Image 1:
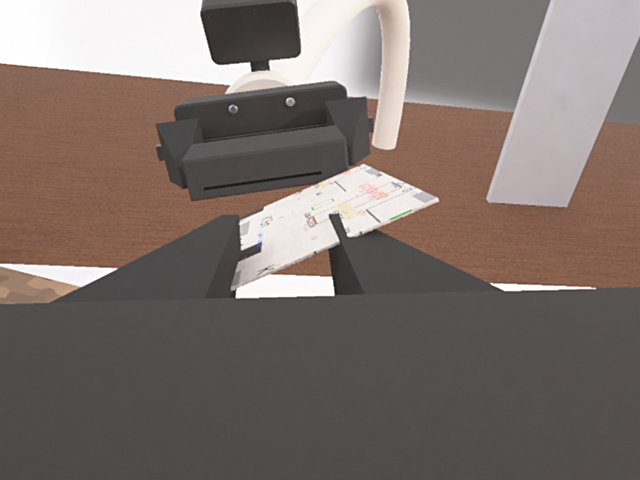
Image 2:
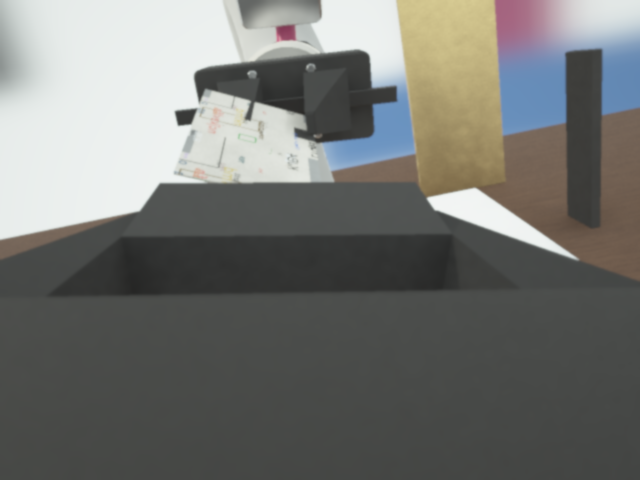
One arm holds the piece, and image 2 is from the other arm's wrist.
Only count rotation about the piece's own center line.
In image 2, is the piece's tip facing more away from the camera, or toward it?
Toward

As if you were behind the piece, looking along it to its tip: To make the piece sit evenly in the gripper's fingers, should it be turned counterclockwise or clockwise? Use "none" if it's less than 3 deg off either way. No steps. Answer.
Clockwise

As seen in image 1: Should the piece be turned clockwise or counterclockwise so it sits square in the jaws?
Clockwise
